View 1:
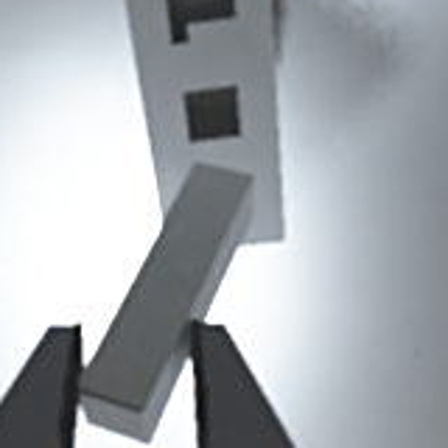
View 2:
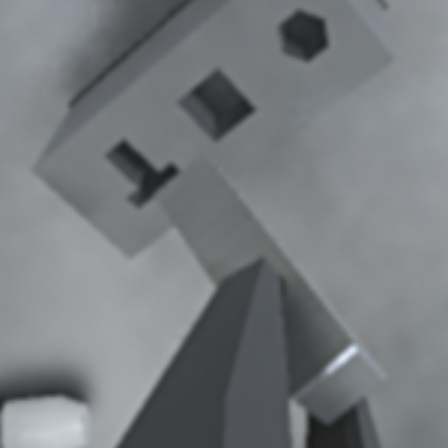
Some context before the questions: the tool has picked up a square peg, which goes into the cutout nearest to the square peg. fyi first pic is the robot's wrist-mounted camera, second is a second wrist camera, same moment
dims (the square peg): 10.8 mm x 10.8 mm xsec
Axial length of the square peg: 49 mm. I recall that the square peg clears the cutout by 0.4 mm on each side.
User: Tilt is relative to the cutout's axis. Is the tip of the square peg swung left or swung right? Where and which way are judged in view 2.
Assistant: It's swung left.
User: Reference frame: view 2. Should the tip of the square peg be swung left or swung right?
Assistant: It should be swung right.
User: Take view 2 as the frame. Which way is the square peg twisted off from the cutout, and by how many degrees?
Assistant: Clockwise, 8°
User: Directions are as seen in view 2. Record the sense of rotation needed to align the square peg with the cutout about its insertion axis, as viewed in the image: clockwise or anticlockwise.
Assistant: anticlockwise
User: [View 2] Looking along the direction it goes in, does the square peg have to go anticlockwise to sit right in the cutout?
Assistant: Yes
